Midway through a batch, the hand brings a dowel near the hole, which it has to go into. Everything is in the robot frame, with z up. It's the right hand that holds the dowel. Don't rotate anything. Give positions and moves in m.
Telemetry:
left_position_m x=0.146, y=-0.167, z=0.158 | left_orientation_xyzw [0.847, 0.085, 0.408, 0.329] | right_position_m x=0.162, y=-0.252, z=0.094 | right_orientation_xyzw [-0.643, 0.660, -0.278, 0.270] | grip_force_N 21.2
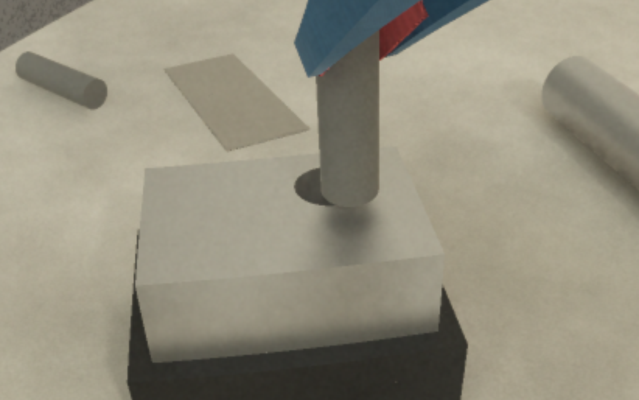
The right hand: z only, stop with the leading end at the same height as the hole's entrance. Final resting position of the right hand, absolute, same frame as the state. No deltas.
x=0.162, y=-0.252, z=0.090
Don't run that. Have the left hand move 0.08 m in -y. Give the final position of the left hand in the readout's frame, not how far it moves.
x=0.146, y=-0.247, z=0.158
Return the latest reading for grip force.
21.2 N
